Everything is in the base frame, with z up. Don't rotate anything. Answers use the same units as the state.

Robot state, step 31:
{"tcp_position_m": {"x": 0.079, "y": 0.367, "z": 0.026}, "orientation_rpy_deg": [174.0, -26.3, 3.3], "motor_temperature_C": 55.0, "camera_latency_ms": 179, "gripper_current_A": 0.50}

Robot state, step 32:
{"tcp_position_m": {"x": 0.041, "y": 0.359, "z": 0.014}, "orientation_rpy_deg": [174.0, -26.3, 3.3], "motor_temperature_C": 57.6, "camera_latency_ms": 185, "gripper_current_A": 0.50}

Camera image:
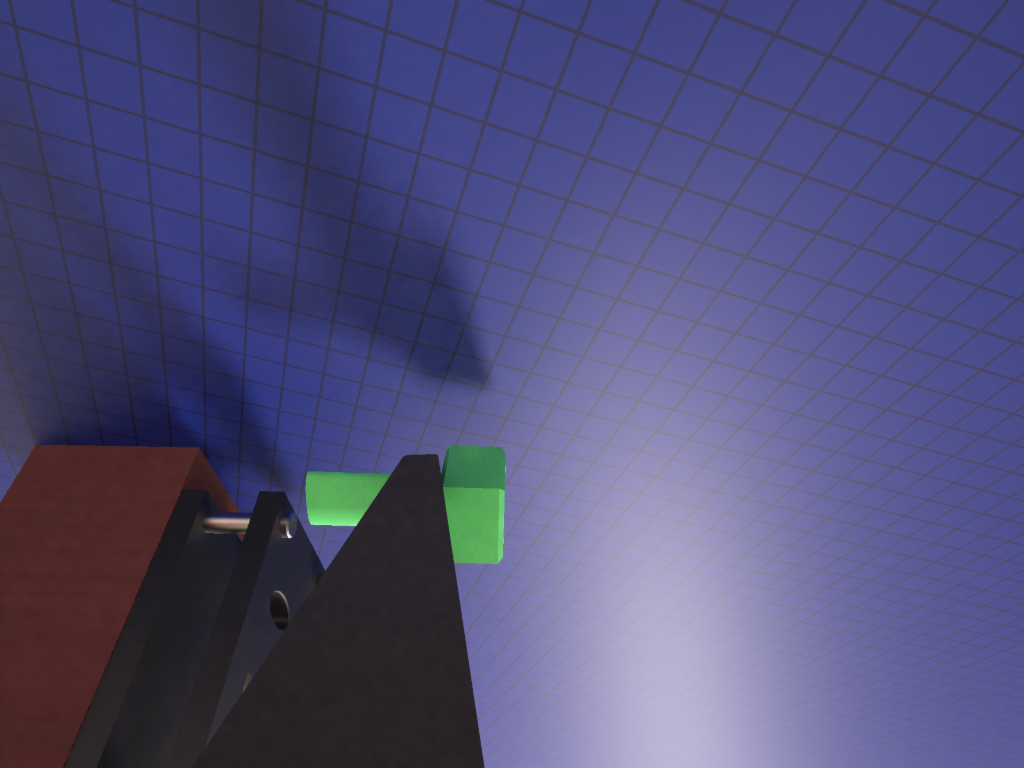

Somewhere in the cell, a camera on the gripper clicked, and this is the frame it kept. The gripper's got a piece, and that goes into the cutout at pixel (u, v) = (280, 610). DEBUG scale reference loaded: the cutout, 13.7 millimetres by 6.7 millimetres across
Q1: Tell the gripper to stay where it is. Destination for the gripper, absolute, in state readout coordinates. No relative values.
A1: {"x": 0.041, "y": 0.359, "z": 0.014}
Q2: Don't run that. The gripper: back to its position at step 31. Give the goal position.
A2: {"x": 0.079, "y": 0.367, "z": 0.026}
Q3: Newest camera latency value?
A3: 185 ms
